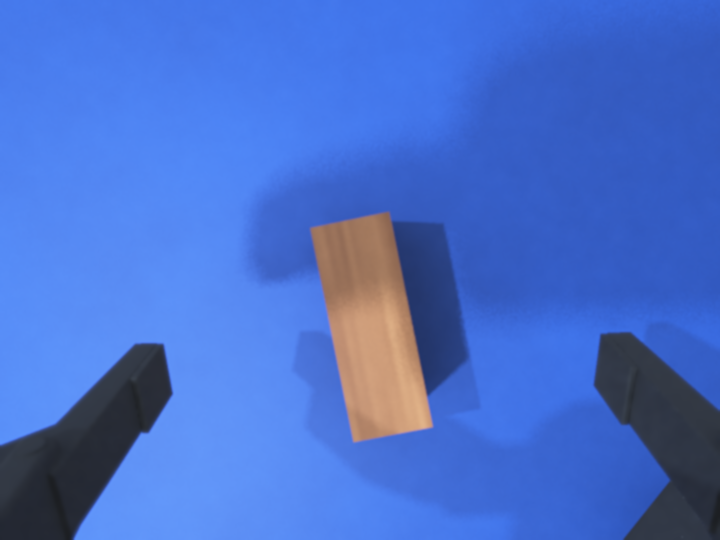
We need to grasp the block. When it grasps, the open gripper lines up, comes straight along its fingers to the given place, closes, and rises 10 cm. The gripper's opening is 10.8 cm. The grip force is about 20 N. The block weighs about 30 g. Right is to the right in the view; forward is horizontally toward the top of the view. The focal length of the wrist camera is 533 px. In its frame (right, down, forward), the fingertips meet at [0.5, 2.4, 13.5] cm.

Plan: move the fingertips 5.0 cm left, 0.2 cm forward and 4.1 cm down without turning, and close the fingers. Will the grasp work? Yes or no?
No

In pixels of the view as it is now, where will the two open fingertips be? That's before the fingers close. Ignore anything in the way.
[68, 339] and [390, 332]

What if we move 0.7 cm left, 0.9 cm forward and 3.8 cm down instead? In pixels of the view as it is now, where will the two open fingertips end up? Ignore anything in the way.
[193, 319] and [525, 311]
